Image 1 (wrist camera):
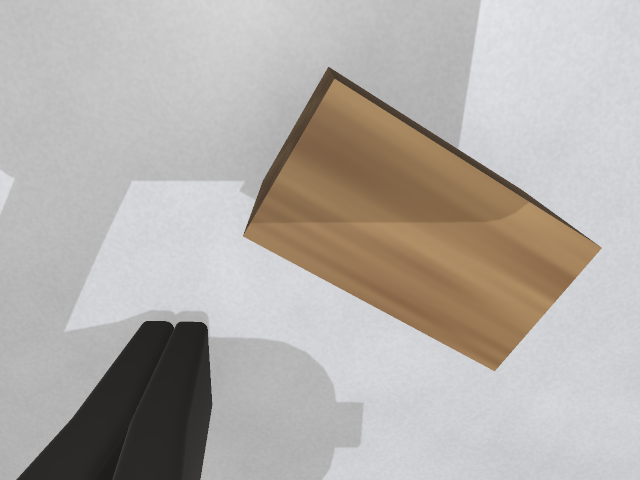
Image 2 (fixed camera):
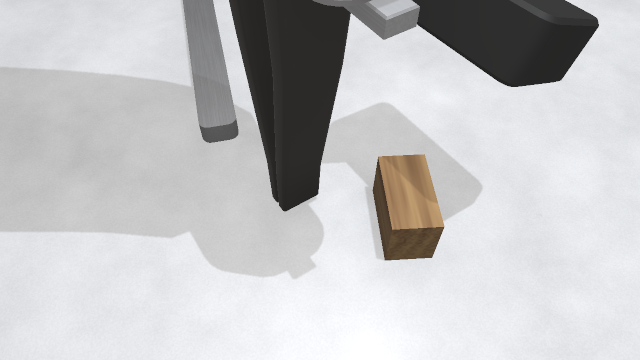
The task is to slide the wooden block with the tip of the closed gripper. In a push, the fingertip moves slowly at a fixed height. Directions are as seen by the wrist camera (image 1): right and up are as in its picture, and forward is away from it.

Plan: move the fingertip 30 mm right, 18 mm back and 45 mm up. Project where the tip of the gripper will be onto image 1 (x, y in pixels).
[340, 98]

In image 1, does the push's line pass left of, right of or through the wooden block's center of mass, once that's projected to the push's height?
Left of it

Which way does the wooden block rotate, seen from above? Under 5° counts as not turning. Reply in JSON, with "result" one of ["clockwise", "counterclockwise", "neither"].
{"result": "clockwise"}

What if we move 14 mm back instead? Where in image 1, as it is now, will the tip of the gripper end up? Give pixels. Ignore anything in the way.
[152, 390]

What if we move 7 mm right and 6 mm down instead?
[214, 401]
